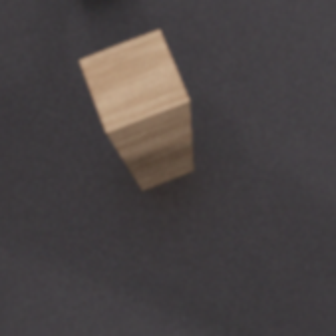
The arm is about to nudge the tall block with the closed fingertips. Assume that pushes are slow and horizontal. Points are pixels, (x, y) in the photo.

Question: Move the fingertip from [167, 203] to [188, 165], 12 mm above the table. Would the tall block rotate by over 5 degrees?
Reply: Yes.
